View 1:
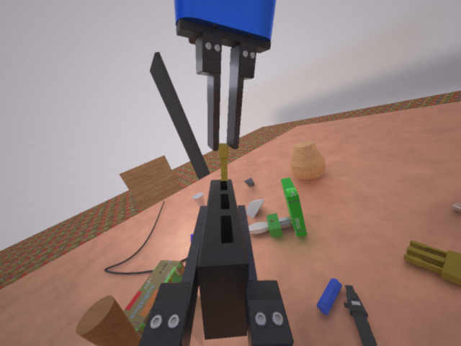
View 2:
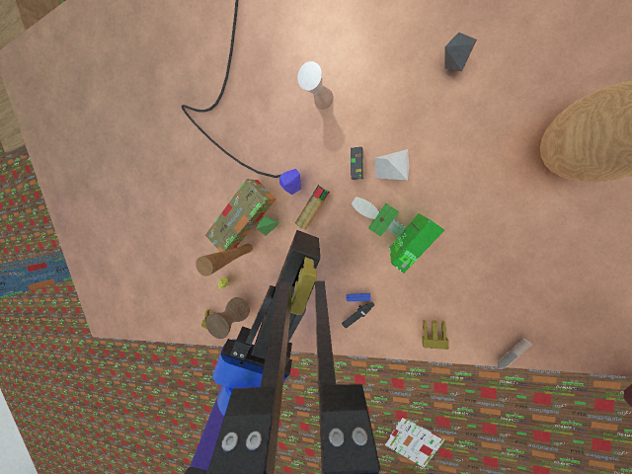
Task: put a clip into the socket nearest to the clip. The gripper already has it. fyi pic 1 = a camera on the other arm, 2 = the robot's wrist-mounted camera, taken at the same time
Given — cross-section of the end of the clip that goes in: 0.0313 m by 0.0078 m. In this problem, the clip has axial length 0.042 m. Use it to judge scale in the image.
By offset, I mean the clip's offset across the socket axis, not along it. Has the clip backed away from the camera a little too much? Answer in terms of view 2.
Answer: No

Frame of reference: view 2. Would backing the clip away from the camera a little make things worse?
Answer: No

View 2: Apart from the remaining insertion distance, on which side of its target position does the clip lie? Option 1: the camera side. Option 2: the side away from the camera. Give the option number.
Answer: 1

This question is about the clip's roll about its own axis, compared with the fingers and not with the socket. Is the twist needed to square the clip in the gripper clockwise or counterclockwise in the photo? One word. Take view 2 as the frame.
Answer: counterclockwise

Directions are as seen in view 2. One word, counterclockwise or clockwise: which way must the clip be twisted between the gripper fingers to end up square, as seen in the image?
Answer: counterclockwise

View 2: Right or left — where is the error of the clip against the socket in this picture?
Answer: Right

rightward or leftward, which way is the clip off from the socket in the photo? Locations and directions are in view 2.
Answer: rightward

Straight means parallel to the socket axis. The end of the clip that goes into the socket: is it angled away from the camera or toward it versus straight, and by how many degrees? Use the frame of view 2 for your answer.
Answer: Away from the camera, 3°

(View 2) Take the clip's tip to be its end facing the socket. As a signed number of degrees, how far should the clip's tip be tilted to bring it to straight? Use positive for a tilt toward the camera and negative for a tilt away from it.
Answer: +3°

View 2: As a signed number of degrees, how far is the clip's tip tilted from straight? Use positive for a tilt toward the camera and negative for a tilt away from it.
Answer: -3°
